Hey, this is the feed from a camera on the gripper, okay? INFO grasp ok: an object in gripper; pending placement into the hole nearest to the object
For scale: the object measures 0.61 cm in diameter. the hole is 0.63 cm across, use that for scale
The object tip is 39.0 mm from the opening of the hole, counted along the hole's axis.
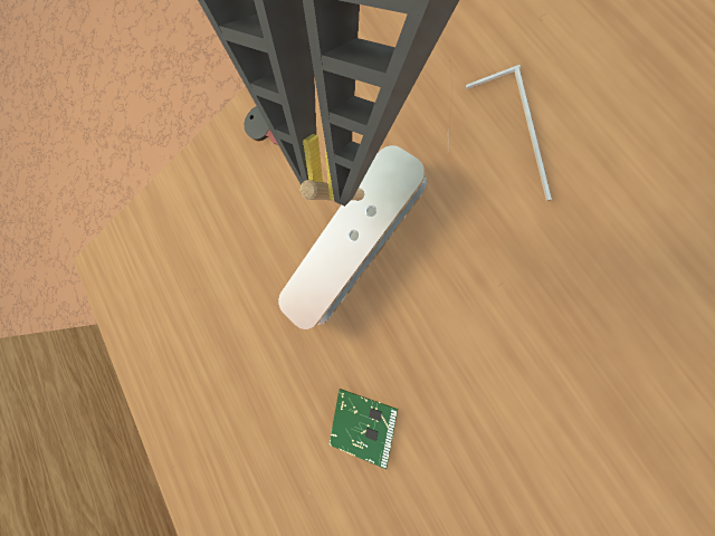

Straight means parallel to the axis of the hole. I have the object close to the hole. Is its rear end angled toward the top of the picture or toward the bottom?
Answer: Bottom

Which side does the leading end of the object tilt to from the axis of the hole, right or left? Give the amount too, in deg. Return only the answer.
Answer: Right, 1°
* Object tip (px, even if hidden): [359, 194]
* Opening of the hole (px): [370, 210]
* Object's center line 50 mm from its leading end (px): [310, 190]
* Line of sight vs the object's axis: 18°
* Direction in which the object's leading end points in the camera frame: [0.32, -0.21, 0.92]
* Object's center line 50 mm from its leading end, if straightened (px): [309, 153]
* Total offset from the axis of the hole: 5 mm
